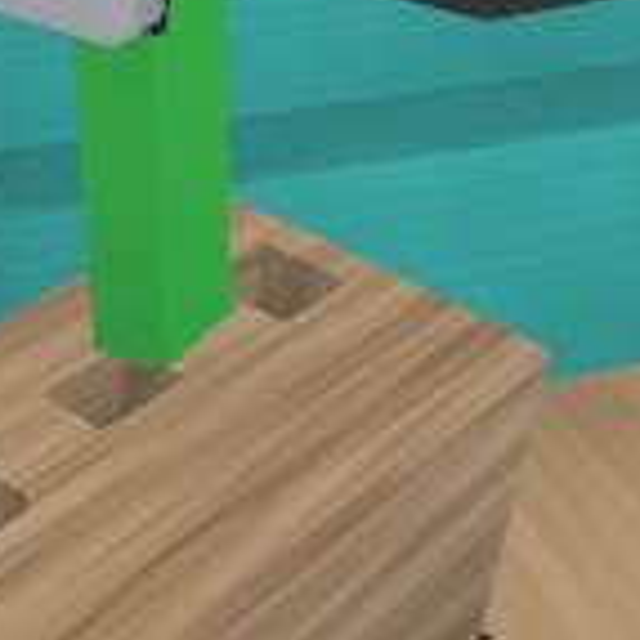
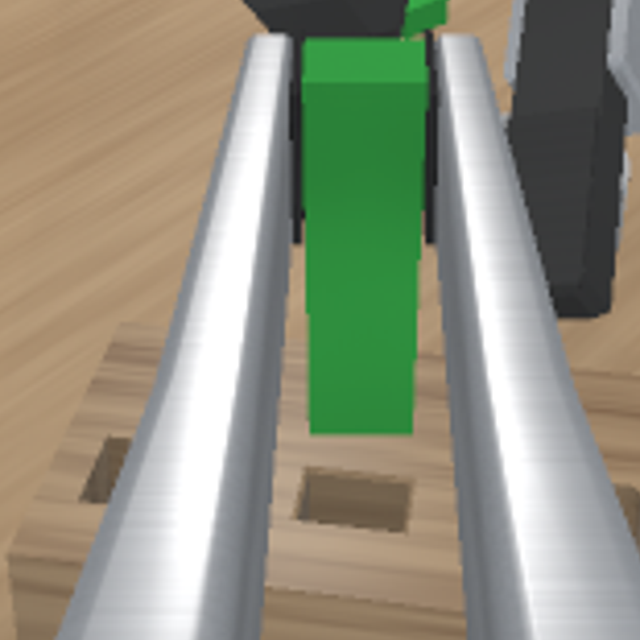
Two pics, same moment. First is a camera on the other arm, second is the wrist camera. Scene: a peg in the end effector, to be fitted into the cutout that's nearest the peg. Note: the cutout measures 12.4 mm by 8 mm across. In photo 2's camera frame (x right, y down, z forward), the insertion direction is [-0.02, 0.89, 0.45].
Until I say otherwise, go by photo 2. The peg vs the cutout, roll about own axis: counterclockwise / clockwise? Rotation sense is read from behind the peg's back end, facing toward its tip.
Counterclockwise

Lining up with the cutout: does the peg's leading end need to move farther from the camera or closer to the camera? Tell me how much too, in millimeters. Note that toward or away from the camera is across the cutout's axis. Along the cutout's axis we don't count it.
5.4 mm closer

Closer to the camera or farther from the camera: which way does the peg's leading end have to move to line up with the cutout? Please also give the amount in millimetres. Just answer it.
5.4 mm closer

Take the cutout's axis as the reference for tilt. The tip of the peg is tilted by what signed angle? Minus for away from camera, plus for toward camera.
-8°

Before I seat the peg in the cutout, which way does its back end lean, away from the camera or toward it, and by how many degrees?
Toward the camera, by 8 degrees.

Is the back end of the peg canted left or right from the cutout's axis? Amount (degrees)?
1 deg left

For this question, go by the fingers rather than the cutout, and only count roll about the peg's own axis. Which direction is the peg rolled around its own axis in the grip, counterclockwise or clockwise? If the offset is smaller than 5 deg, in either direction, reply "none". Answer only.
none
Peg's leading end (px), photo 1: [164, 330]
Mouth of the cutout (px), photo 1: [114, 380]
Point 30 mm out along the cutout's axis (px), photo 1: [133, 101]
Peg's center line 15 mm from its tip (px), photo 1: [158, 182]
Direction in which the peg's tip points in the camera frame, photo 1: [0.01, 0.85, 0.53]
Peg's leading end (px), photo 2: [361, 410]
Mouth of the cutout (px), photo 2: [354, 498]
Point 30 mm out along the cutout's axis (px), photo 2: [359, 286]
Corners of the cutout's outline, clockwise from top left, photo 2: [308, 469], [411, 480], [403, 529], [296, 517]
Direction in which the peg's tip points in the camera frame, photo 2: [-0.01, 0.82, 0.57]
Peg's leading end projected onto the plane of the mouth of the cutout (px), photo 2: [359, 466]
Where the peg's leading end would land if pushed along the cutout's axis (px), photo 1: [158, 403]

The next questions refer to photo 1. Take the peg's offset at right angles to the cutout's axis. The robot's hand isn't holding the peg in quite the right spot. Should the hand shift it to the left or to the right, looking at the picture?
It should shift it to the left.

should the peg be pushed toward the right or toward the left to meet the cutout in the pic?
toward the left

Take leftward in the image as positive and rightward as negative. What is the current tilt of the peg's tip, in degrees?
-7°
